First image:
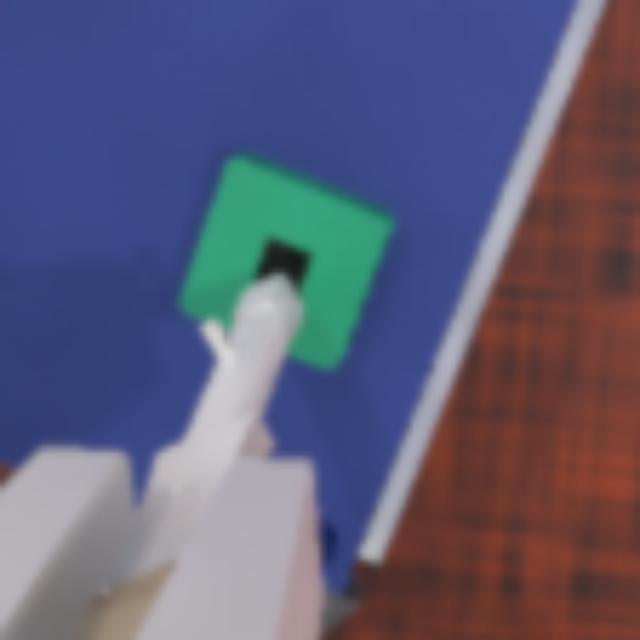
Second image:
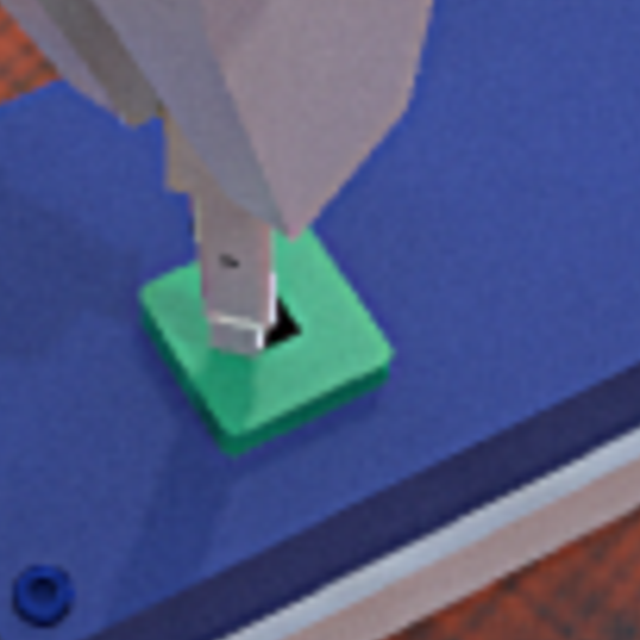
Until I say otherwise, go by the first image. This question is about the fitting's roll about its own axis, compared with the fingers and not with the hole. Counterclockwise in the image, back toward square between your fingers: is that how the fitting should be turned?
No
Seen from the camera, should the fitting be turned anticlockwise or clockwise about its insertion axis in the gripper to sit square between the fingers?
Clockwise
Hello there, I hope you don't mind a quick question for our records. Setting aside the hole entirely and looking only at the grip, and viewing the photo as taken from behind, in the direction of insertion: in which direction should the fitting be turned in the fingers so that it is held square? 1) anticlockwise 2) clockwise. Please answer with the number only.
2
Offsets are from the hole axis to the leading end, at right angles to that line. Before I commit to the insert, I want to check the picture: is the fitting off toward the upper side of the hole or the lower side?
It's off toward the lower side in the picture.
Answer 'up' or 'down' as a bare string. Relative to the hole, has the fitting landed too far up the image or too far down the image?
down
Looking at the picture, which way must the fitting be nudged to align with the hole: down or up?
Up
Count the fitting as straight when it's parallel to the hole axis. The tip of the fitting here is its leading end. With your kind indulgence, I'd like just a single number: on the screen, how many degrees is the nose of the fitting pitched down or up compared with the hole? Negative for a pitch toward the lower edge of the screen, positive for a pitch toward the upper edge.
+9.2°
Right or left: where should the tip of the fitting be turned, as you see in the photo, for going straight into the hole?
right
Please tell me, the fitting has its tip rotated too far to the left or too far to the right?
Too far to the left.
